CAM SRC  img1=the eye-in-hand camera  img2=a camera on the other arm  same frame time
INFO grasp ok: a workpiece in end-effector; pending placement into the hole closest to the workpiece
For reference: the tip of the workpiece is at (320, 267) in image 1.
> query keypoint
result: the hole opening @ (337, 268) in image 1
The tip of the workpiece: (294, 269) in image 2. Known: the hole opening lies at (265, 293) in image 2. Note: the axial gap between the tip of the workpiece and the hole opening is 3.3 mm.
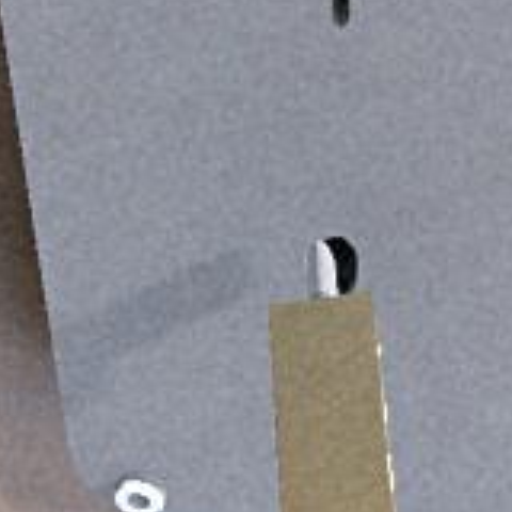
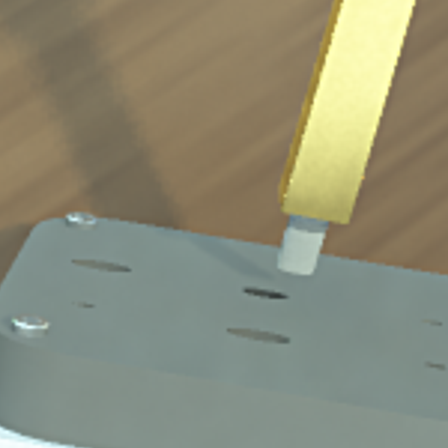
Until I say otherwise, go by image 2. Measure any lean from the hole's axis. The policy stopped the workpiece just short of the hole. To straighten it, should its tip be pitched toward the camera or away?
Its tip should be pitched toward the camera.
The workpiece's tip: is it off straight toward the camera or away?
Away, by 11°.
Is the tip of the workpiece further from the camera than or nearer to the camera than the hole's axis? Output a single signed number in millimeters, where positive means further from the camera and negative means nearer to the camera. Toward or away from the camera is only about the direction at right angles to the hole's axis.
+0.7
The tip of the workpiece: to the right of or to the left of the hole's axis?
right
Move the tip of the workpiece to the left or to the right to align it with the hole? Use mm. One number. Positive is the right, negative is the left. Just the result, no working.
-2.8
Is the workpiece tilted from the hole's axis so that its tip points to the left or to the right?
left
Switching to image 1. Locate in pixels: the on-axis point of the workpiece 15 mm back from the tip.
(332, 416)
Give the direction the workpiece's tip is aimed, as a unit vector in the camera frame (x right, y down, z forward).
[0.00, -0.75, 0.66]
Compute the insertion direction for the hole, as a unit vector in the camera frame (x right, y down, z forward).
[0.18, -0.79, 0.58]
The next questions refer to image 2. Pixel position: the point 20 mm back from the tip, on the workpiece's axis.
(340, 113)
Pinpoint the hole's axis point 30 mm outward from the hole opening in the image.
(315, 38)
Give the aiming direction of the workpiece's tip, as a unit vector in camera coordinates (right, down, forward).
[-0.16, 0.76, 0.62]
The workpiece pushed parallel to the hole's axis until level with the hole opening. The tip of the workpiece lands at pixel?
(288, 296)
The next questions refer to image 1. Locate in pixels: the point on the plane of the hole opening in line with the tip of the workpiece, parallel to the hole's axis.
(327, 235)
